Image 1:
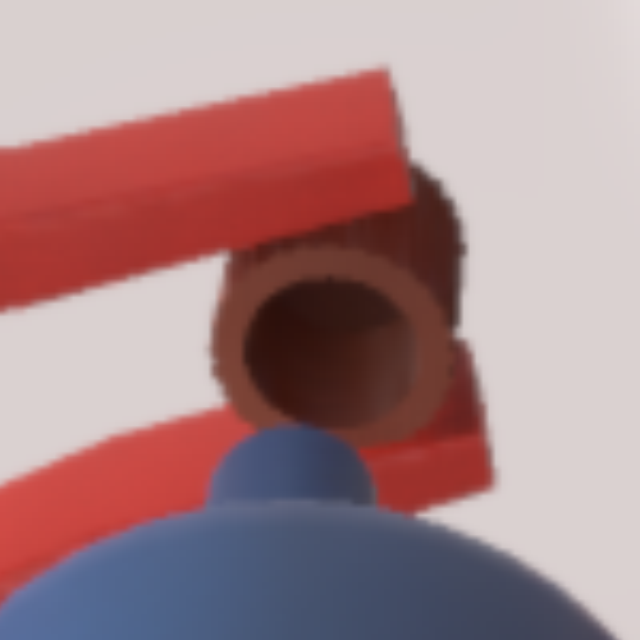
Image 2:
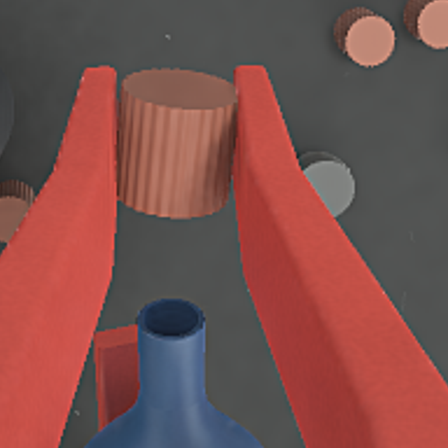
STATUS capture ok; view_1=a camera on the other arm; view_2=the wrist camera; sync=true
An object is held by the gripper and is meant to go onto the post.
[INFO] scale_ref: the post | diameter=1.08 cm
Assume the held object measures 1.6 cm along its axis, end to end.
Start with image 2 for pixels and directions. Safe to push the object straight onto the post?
No. Tilt the object's back end 6.0 deg left and 7.5 deg towards the camera, pivoting on its leading end. Shift the object 2.9 mm towards the camera. Then slide it straight on.
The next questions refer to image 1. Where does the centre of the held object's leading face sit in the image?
[331, 354]
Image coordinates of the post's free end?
[292, 502]
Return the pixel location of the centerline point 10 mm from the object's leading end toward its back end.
[343, 285]
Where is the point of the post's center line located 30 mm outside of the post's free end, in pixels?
[292, 324]
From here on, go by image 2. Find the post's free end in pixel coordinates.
[170, 318]
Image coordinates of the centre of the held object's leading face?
[170, 192]
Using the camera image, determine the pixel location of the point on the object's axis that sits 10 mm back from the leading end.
[177, 130]
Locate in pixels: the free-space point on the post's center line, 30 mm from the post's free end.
[168, 155]
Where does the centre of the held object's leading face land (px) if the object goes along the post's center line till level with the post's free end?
[171, 306]
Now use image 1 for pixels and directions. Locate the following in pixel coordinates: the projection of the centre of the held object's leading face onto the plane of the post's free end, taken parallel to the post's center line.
[335, 488]
